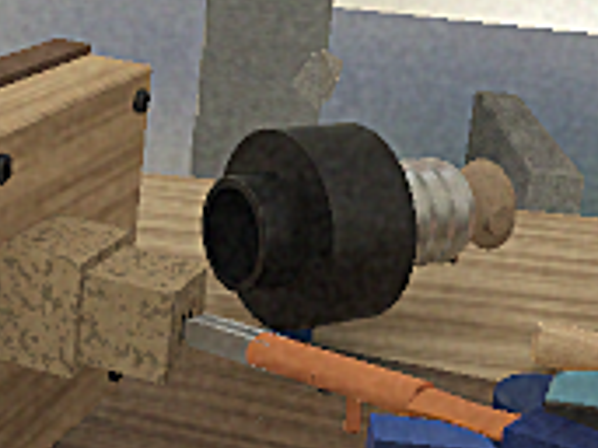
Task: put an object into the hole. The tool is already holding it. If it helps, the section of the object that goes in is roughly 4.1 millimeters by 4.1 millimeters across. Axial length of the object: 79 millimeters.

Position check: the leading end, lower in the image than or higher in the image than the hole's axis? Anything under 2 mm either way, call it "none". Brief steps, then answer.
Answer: Leading end at x=189, y=326, hole at x=186, y=323
Gap along the axis ≈ 1.6 mm
Pushed straight in, it lands at x=179, y=324
Its miss has a component of 2.0 px toward the bottom of the picture
Scale that way ≈ 6.68 px/mm
Offset = 2.0 / 6.68 = 0.3 mm
=> none

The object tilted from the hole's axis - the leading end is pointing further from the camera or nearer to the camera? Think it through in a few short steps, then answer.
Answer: If it were straight, the object would be seen about 72° from end-on
It's seen about 54° from end-on
Its rear end leans 72 - 54 = 18° nearer to the camera, so its leading end points further from the camera
=> Further

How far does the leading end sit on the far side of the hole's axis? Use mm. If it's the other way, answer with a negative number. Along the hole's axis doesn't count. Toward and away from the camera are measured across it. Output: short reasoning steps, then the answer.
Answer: Leading end at x=189, y=326, hole at x=186, y=323
Gap along the axis ≈ 1.6 mm
Pushed straight in, it lands at x=179, y=324
Its miss has a component of 6.4 px nearer to the camera
Scale that way ≈ 2.07 px/mm
Offset = 6.4 / 2.07 = 3.1 mm
=> -3.1

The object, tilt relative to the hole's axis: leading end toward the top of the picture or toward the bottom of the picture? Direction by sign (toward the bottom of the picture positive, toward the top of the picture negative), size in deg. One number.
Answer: -3

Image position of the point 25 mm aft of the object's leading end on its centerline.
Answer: x=327, y=370

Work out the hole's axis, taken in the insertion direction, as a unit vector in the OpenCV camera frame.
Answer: [-0.93, -0.17, 0.34]

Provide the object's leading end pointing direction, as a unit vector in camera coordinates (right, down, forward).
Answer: [-0.78, -0.13, 0.62]

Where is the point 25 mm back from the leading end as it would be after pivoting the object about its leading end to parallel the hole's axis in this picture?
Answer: x=348, y=367

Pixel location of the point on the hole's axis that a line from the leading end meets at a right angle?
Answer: x=196, y=326
